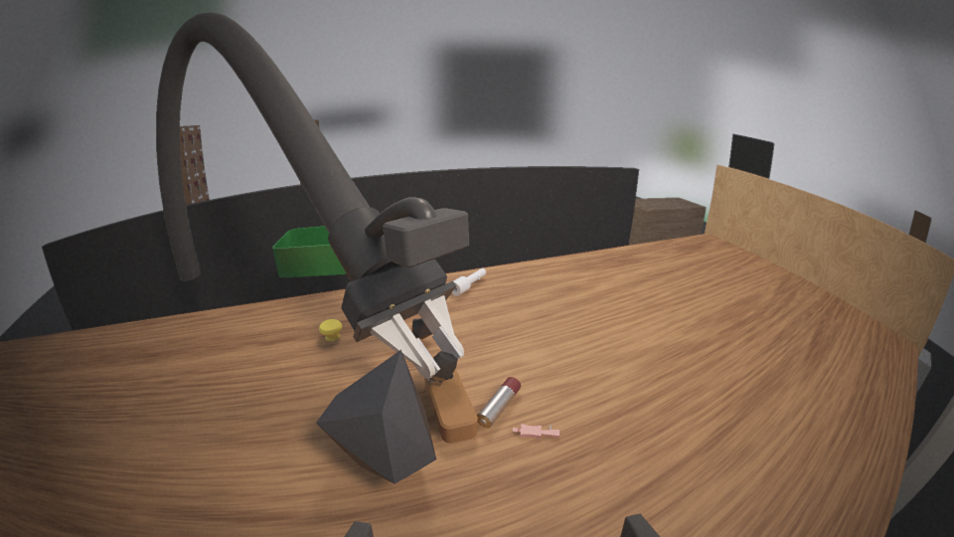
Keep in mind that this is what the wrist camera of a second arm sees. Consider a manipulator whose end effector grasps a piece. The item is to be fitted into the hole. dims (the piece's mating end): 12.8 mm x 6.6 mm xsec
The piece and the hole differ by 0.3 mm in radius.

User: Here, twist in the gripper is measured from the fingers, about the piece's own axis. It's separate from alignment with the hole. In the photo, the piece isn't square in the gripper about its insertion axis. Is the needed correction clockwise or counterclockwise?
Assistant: Counterclockwise

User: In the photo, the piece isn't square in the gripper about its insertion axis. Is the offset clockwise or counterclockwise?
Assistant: Clockwise

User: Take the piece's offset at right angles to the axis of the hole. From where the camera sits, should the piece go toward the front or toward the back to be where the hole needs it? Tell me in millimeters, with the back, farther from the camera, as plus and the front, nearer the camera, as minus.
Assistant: +9.6 mm

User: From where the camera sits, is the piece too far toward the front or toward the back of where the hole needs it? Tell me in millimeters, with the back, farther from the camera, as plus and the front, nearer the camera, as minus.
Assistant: -9.6 mm

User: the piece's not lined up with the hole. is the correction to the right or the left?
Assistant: to the right

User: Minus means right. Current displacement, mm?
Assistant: 9.4 mm

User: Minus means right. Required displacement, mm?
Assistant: -9.4 mm

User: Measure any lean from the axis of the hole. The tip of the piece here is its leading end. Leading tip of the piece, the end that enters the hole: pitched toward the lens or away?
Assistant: Toward the lens

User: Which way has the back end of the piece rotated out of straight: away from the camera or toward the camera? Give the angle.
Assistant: Away from the camera, 6.9°

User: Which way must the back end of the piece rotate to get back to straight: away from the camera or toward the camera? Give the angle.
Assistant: Toward the camera, 6.9°

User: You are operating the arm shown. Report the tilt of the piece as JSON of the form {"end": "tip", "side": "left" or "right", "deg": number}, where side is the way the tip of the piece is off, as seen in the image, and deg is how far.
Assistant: {"end": "tip", "side": "left", "deg": 27.6}
